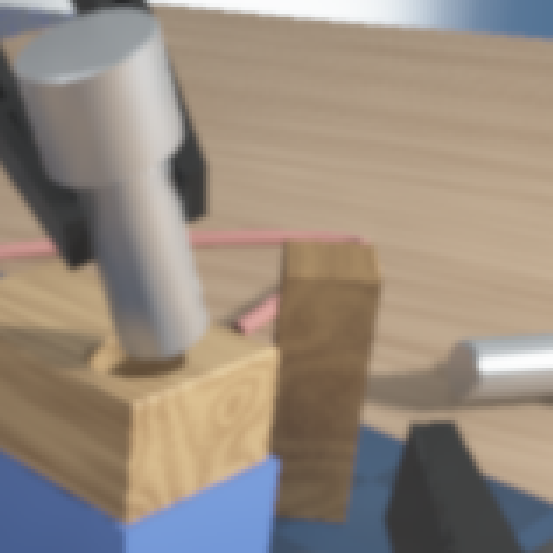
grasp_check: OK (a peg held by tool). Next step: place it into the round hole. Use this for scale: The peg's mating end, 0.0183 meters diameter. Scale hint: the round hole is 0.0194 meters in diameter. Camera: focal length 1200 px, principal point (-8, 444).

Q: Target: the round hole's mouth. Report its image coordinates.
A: (135, 356)
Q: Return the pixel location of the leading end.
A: (163, 334)
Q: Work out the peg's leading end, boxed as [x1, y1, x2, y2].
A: [125, 310, 202, 359]
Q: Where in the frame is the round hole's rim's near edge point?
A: (134, 376)
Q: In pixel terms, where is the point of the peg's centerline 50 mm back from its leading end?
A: (103, 110)
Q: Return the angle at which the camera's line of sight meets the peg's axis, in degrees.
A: 55 deg
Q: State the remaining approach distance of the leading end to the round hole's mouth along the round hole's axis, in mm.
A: 5.2 mm
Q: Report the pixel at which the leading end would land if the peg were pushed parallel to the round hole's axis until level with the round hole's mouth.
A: (162, 358)
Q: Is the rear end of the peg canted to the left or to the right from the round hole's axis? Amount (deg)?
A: Left, 15 deg
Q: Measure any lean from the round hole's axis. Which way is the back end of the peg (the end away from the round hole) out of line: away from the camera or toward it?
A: Toward it
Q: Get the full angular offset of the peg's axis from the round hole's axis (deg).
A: 20 deg
